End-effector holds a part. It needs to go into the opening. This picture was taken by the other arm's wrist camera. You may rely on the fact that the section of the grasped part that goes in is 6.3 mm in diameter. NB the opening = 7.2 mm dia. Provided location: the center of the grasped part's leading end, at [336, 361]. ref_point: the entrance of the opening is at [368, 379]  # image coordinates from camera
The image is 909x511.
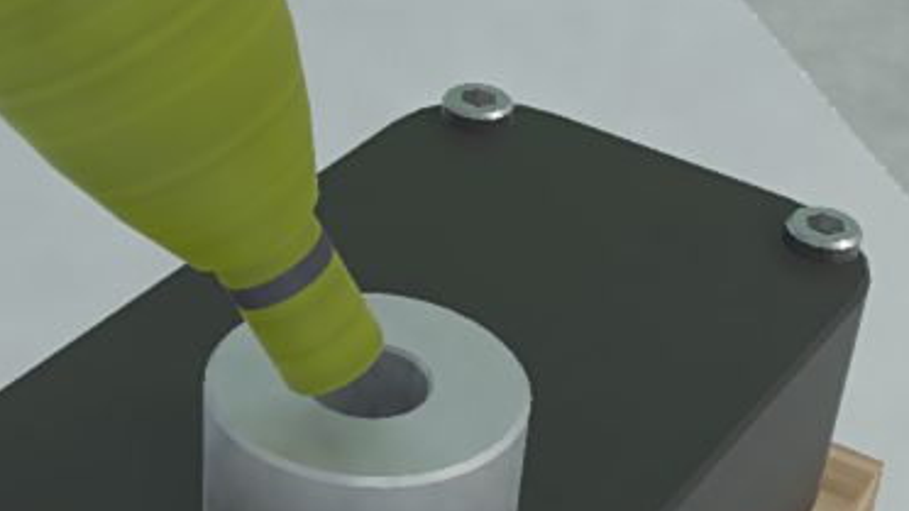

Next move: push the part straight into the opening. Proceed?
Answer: No. Tilt the part's tail end 31° right and 3° towards the camera, pivoting on its tip. Move the part 1.9 mm right and 2.9 mm away from the camera. Then push it straight in.
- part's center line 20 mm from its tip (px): [157, 69]
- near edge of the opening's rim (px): [366, 415]
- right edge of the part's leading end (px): [385, 340]
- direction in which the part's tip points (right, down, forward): [0.44, 0.74, 0.51]
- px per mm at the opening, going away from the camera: 9.9
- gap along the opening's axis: 3.2 mm
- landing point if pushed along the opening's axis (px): [334, 406]
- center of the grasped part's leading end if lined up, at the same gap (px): [371, 335]
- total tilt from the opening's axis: 31°
